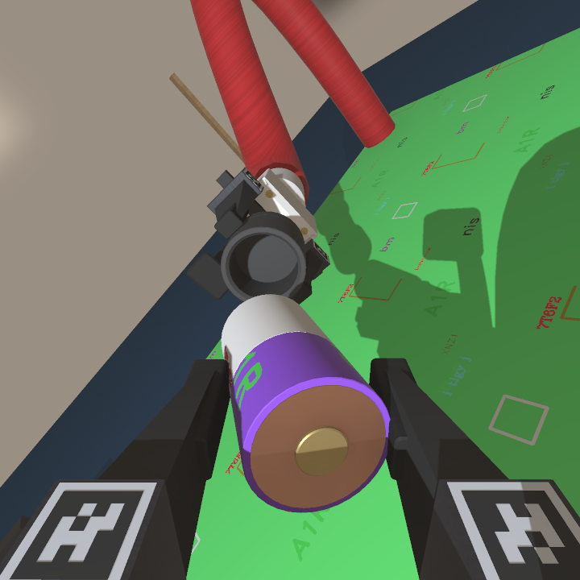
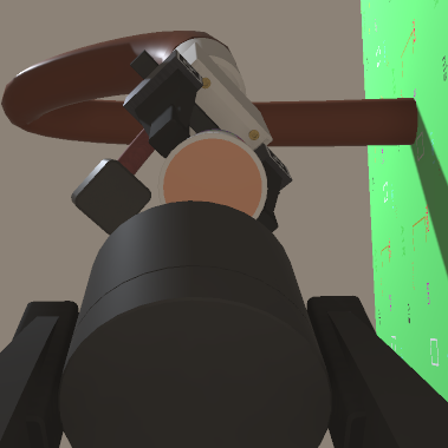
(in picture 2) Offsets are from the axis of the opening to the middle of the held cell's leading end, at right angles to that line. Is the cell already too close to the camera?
No
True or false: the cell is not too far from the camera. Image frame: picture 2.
False
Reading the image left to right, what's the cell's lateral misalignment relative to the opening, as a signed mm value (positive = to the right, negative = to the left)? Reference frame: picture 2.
+6.8 mm
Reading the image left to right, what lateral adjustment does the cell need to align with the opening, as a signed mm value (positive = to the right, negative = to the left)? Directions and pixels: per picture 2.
-6.8 mm
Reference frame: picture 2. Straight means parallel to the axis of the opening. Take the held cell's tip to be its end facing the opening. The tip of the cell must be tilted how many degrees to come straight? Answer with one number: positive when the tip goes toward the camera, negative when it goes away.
-17°
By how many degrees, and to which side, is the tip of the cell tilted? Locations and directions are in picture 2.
3° to the left
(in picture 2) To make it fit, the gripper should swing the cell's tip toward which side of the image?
Right
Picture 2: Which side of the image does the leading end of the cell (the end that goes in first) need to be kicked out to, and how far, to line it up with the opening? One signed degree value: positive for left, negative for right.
-3°
